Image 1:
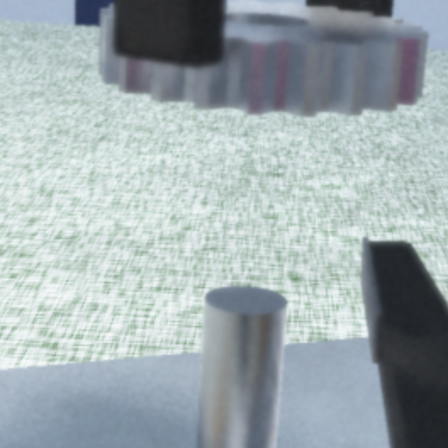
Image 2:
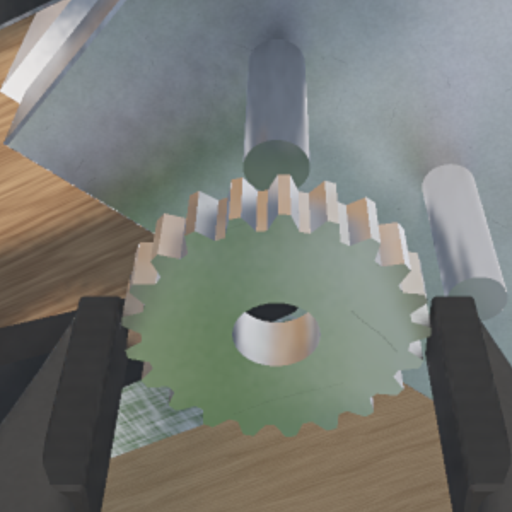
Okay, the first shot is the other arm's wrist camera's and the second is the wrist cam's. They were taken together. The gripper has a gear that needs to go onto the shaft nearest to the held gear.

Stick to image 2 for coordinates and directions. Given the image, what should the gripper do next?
It's lined up and straight, so push it straight on.
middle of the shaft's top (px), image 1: [245, 299]
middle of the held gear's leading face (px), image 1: [260, 82]
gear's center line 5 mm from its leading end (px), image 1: [263, 42]
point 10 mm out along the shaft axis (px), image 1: [250, 226]
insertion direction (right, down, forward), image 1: [-0.06, 0.95, 0.29]
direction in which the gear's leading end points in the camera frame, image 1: [-0.06, 0.95, 0.29]
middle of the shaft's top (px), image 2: [276, 167]
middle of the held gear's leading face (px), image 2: [276, 292]
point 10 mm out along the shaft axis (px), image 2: [276, 206]
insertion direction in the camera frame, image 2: [0.00, -0.52, 0.85]
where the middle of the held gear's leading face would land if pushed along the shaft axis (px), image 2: [276, 167]
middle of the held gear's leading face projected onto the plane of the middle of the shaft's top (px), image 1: [246, 299]
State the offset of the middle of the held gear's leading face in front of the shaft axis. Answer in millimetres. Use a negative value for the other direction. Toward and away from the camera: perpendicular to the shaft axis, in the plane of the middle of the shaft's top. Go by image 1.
0.0
